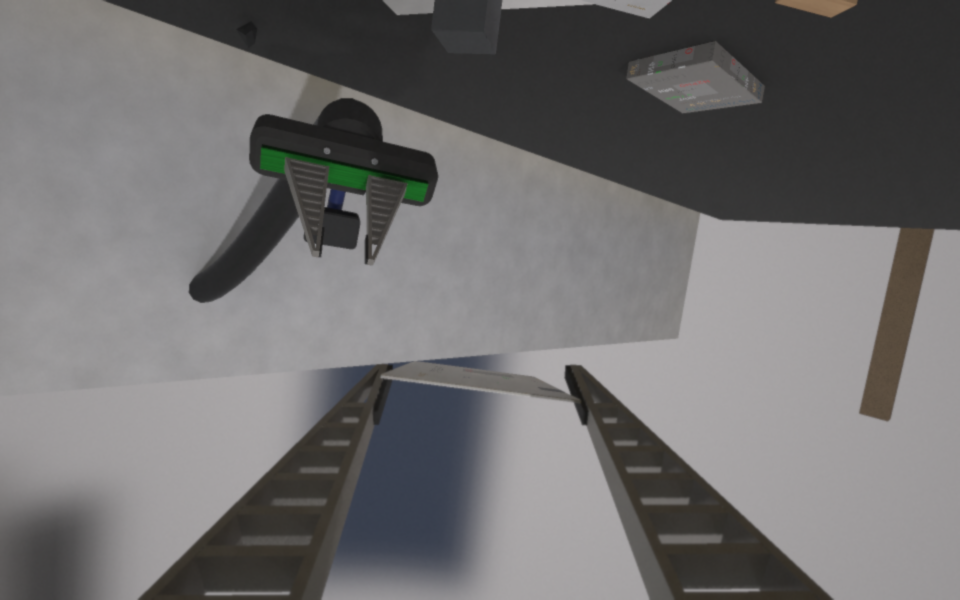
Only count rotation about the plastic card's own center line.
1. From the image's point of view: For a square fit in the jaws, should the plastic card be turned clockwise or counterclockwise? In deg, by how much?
Counterclockwise, 7°
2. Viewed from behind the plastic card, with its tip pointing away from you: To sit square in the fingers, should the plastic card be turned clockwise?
No
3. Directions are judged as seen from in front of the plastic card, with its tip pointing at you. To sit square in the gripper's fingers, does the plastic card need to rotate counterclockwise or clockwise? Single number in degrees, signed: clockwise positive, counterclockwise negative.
7
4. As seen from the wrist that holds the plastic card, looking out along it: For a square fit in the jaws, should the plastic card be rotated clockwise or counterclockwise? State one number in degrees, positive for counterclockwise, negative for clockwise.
7
